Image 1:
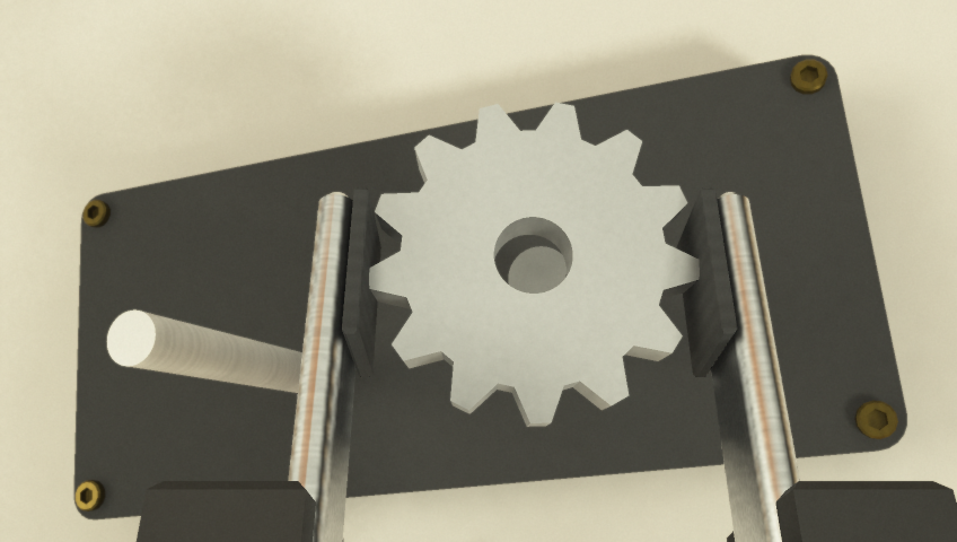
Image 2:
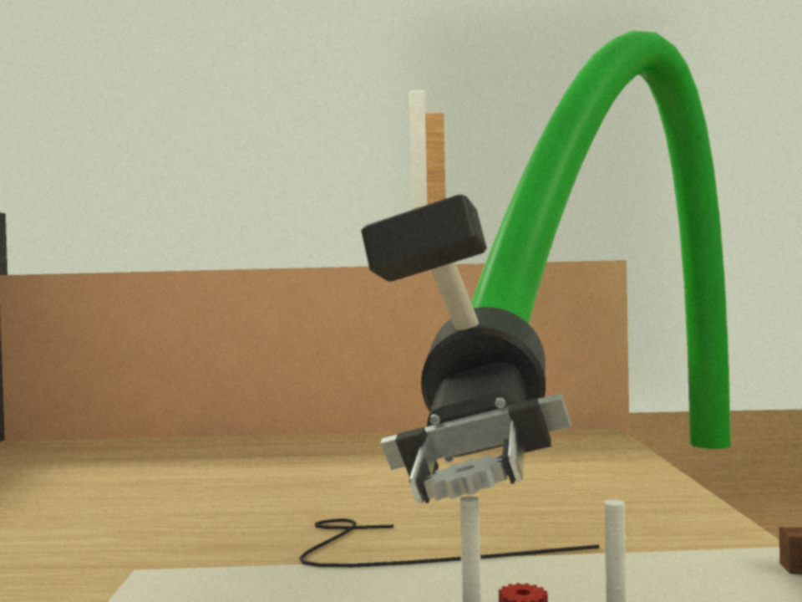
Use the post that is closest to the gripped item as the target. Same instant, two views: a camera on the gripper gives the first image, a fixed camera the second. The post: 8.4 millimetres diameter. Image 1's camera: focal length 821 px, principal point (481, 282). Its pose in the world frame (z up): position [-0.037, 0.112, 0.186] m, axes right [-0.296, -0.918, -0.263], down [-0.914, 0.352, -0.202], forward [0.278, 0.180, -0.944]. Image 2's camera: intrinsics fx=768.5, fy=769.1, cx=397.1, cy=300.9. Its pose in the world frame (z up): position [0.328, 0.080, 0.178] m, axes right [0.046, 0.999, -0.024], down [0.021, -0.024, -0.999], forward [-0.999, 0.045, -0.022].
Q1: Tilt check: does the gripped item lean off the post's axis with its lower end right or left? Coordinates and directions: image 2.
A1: right

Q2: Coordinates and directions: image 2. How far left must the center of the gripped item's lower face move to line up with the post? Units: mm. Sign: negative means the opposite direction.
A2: 0.1

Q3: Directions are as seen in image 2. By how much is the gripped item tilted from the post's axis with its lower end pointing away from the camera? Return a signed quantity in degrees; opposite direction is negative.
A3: -2

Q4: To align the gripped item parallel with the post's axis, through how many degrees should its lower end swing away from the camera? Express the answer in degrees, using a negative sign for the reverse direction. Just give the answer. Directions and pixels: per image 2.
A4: 2

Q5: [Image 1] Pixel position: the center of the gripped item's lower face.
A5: (529, 269)

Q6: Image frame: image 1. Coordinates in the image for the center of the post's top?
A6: (539, 277)

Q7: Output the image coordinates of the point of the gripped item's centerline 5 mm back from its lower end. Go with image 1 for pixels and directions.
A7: (532, 260)

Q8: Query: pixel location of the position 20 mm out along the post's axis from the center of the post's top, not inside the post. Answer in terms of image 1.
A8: (503, 239)

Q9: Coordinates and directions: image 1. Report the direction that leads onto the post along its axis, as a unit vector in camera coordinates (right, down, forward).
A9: [0.26, 0.20, 0.94]

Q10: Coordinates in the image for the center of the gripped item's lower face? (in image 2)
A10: (469, 485)

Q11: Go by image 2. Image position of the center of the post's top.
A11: (469, 498)

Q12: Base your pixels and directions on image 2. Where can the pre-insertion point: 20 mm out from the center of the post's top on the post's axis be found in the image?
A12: (468, 453)

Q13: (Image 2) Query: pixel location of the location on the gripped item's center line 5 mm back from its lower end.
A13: (466, 474)

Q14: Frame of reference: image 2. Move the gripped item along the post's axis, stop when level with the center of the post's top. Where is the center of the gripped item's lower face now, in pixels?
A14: (469, 498)

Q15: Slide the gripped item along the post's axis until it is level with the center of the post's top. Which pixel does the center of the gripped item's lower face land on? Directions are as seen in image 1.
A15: (539, 279)
